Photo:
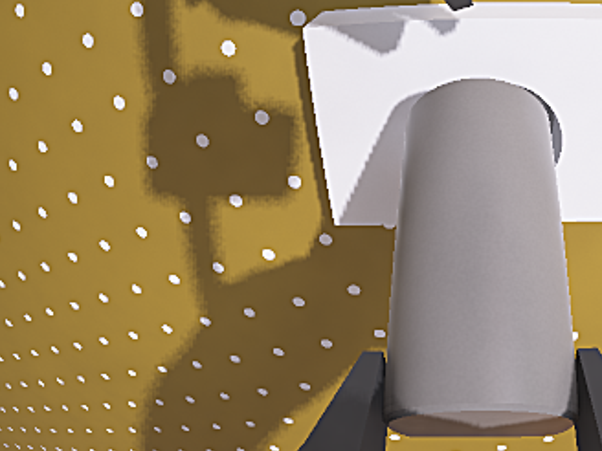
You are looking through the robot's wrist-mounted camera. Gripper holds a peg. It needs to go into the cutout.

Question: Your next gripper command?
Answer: Swing the peg's tail end 23° towards the camera, pivoting on its leading end. Shift the peg 5.4 mm right and 12.9 mm away from the camera. Then push it straight in.
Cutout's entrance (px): [496, 145]
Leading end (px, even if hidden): [477, 128]
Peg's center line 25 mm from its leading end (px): [478, 197]
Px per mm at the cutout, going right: 3.1
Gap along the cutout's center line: 14.1 mm
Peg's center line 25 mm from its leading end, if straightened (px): [479, 168]
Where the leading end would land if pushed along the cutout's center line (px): [477, 109]
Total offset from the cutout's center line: 13.9 mm
